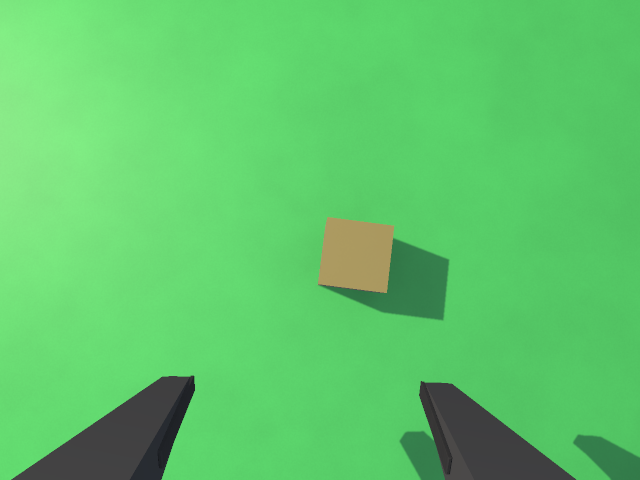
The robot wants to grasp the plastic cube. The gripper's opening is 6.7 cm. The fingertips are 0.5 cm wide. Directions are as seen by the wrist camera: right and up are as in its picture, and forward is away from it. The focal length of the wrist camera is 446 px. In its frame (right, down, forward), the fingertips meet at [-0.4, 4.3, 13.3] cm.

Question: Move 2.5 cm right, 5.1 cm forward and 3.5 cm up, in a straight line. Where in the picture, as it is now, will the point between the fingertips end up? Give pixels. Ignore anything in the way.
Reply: [371, 260]

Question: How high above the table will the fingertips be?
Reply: 3.1 cm

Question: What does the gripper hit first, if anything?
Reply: Nothing

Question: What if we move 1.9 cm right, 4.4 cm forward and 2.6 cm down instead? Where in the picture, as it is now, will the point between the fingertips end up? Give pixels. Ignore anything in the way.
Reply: [359, 415]

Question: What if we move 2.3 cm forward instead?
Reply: [309, 363]

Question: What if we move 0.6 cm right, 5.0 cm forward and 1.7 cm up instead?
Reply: [325, 304]
